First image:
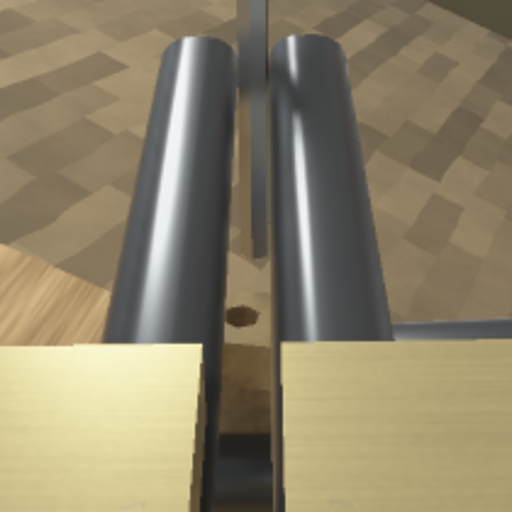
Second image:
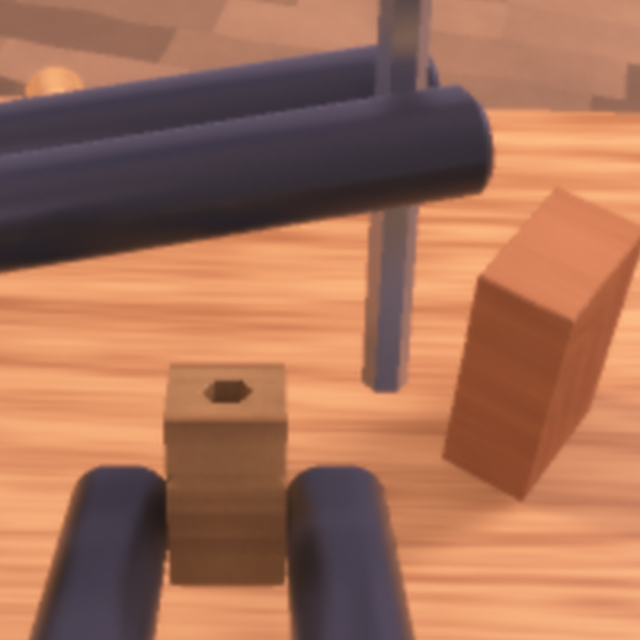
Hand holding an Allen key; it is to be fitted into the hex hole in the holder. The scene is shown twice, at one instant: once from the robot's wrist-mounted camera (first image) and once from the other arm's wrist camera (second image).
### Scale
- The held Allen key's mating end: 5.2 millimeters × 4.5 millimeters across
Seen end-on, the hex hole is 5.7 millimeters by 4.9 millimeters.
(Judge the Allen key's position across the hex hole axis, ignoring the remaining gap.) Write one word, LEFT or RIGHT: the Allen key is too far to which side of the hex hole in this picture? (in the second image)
RIGHT

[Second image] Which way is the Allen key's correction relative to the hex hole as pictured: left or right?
Left

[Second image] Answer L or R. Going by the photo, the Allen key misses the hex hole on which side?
R

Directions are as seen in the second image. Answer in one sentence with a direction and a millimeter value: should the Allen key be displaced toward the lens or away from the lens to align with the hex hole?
It should be displaced 1.9 mm toward the lens.

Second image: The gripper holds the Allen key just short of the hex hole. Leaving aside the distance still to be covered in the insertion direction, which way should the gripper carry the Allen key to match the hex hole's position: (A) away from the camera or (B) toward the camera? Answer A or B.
B
